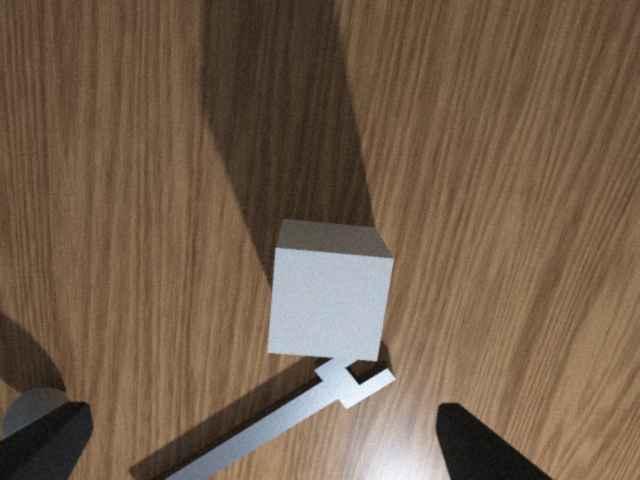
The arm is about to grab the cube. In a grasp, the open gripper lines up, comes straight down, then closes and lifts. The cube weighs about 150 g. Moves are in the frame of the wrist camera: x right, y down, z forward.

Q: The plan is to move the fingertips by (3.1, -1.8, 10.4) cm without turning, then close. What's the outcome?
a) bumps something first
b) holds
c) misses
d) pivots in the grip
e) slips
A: b

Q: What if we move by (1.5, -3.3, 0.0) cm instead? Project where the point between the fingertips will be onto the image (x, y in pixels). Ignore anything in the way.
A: (319, 299)

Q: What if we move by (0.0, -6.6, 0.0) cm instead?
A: (266, 180)

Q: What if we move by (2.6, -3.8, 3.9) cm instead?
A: (348, 271)

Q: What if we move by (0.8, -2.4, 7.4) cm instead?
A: (305, 295)
